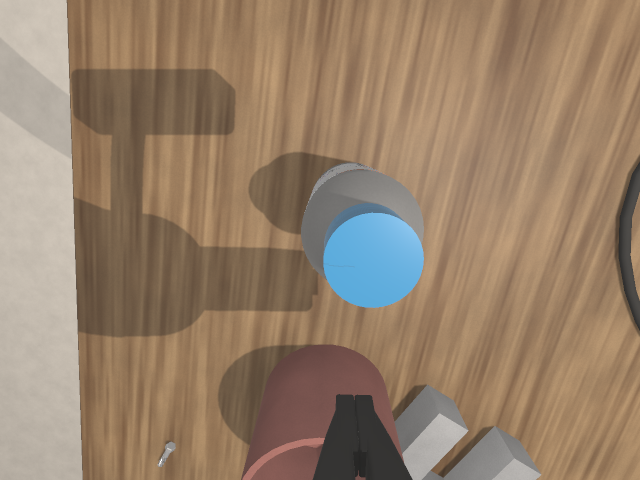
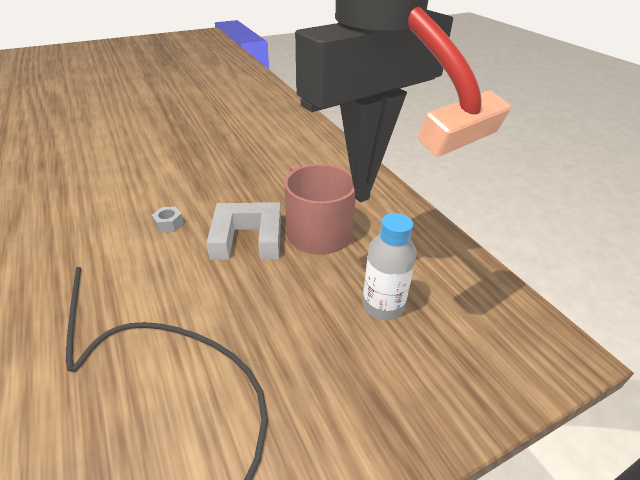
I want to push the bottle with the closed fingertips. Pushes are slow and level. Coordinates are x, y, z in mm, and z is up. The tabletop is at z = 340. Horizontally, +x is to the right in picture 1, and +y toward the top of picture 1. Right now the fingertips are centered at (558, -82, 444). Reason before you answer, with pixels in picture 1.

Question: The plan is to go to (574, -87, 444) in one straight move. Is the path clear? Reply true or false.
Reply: Path of the gripper's tip: (353, 406) to (400, 419)
Height above the table: 104 mm to 104 mm
Nothing is in the way.
Answer: true
